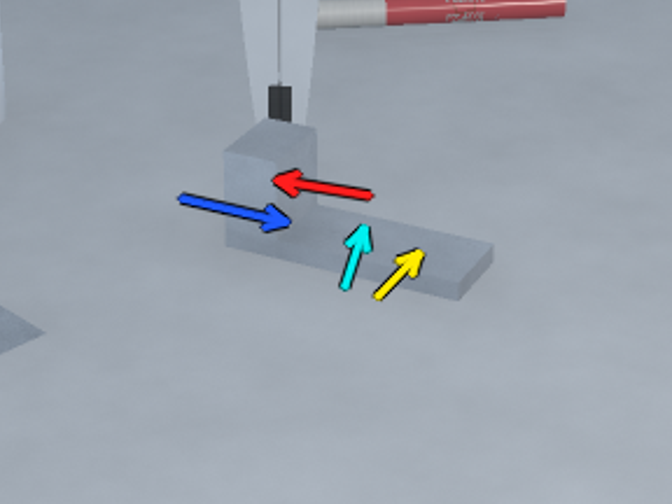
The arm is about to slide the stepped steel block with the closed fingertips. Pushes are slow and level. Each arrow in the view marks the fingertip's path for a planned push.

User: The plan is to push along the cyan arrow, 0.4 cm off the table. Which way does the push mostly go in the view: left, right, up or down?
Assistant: up

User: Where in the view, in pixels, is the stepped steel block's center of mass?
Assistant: (315, 212)

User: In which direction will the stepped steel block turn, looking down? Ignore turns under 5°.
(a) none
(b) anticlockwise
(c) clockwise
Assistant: b
